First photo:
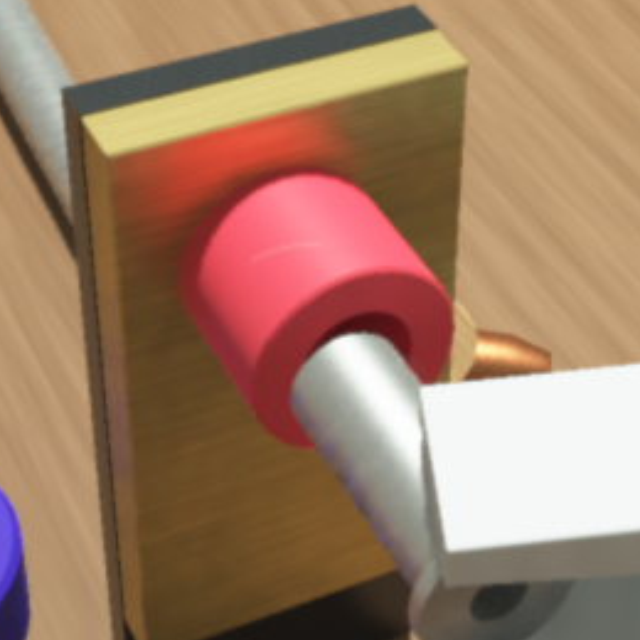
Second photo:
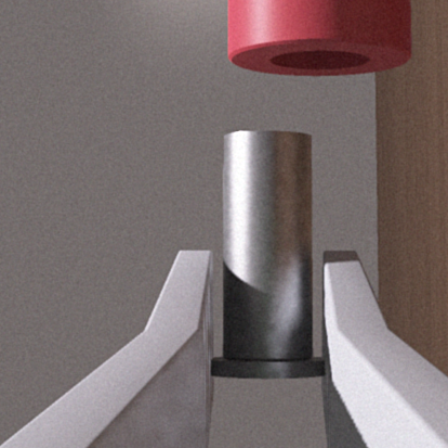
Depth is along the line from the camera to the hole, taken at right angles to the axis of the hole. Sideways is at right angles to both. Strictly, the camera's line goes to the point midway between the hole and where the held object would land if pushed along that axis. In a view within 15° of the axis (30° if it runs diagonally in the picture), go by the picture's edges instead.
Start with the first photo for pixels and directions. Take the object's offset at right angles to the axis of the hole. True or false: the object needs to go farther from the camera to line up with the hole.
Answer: True
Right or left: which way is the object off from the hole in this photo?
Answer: It's off to the left.
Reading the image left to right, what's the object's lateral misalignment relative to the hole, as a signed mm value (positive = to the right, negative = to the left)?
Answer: -2.2 mm
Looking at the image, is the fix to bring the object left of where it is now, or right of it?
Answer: The fix is to bring it right.
